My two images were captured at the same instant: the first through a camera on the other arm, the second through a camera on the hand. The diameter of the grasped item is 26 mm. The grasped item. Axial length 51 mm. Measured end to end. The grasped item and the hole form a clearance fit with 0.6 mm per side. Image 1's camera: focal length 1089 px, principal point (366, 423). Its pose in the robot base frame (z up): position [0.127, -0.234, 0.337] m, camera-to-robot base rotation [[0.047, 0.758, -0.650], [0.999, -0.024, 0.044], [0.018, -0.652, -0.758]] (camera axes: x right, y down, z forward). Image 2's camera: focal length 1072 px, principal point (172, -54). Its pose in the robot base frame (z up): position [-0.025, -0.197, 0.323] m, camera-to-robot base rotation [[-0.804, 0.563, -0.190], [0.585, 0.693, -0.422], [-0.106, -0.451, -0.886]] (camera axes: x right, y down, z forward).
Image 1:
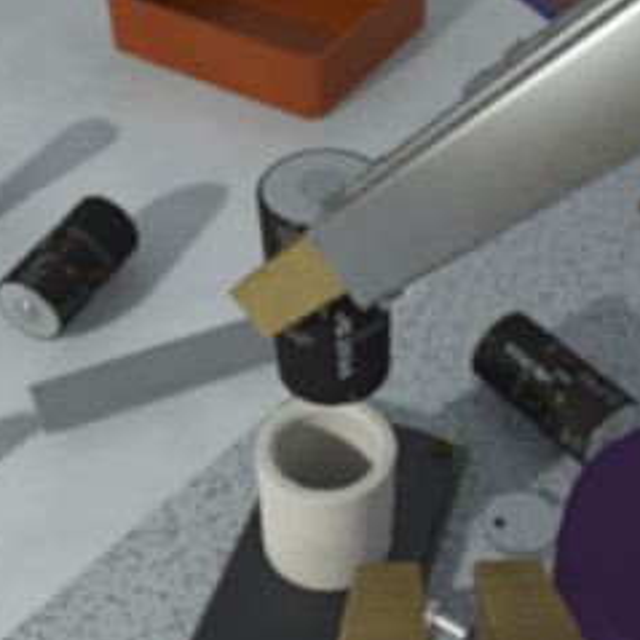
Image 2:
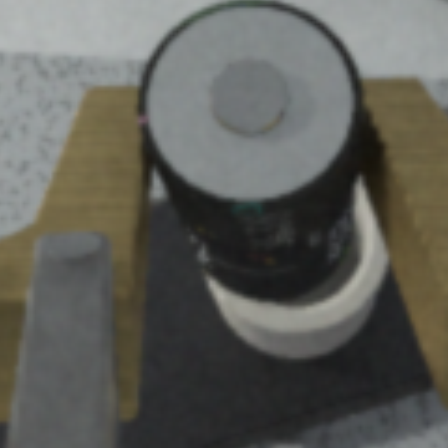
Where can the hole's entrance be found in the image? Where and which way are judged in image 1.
(326, 445)
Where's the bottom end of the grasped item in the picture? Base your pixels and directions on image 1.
(334, 365)
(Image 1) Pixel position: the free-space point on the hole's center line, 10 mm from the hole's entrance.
(325, 420)
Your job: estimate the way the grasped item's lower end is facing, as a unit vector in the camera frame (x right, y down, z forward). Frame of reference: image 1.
[0.03, 0.66, 0.75]
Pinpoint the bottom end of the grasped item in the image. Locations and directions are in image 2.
(268, 216)
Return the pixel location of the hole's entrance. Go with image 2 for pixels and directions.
(292, 230)
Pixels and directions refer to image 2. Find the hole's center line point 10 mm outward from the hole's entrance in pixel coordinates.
(292, 218)
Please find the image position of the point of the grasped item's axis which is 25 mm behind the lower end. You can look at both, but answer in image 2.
(260, 166)
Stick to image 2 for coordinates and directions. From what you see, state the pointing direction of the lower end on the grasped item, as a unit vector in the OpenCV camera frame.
[0.12, 0.49, 0.87]
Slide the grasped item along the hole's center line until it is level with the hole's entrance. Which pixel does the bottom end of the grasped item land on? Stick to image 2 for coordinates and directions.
(273, 260)
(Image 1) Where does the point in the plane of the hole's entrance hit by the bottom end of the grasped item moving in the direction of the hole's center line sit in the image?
(335, 464)
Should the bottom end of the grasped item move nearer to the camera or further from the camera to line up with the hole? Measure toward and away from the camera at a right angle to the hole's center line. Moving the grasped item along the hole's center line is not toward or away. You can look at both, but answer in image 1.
Further
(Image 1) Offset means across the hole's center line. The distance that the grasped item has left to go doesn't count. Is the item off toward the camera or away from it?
toward
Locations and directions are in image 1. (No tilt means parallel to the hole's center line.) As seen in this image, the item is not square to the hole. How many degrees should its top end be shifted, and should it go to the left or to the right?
2 degrees, to the right
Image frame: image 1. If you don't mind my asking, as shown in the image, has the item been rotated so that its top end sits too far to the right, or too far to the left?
Its top end sits 2° too far to the left.
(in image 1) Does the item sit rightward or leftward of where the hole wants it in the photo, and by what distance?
Rightward, 2 mm
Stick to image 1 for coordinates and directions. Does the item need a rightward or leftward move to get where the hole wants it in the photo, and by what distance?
Leftward, 2 mm
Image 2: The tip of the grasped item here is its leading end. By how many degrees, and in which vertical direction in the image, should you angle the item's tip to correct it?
2° up
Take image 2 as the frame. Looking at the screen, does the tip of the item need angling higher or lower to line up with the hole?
Higher
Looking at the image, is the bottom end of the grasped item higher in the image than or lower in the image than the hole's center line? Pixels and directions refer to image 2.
Lower
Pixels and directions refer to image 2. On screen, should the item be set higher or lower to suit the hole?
higher
